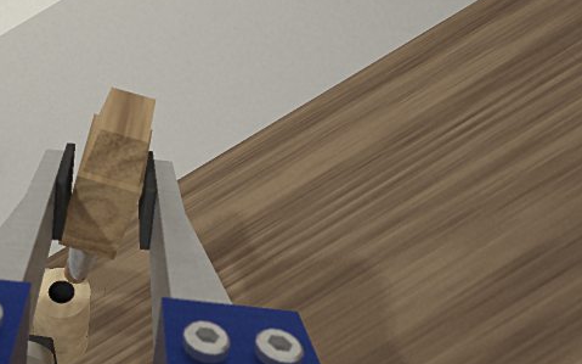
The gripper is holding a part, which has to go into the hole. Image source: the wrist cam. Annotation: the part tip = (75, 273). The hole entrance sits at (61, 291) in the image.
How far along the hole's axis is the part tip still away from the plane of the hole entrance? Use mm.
4.8 mm

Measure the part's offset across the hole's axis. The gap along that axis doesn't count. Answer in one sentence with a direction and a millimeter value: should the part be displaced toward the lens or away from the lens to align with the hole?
It should be displaced 2.4 mm toward the lens.

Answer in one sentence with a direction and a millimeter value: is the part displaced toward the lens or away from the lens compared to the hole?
It is displaced 2.4 mm away from the lens.

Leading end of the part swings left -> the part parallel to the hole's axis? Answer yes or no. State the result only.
No

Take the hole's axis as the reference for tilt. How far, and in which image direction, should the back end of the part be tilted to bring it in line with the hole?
8° to the left

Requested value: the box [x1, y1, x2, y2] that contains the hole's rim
[48, 280, 74, 303]

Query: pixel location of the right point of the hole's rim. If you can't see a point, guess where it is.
(74, 291)

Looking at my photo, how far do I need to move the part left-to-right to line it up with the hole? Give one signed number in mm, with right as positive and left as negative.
-3.7 mm

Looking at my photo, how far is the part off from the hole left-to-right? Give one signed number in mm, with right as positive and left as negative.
+3.7 mm

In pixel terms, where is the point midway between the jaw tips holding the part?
(107, 173)

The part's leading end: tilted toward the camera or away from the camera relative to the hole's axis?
Away

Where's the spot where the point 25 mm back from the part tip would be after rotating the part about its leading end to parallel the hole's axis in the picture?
(77, 208)

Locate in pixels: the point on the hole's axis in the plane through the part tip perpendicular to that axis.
(61, 280)

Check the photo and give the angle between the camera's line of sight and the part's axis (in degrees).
28

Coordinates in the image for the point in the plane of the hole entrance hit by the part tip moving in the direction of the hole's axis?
(75, 284)

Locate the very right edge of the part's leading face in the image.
(86, 274)

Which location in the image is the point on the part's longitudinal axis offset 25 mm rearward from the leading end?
(92, 224)
